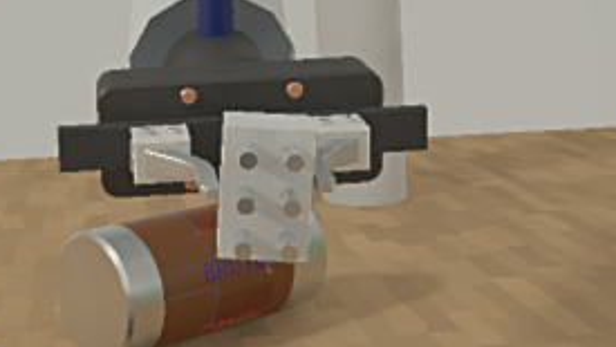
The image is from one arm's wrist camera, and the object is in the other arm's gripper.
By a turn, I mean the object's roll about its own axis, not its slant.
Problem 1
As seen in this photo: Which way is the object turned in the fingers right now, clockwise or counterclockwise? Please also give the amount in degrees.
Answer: clockwise, 6°
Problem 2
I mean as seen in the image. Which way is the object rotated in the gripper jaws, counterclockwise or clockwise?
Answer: clockwise
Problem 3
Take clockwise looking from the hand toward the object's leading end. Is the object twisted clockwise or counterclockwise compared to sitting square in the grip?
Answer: counterclockwise
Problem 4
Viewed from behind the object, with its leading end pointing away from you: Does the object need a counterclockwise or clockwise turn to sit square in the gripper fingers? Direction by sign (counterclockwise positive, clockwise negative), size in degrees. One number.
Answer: -6
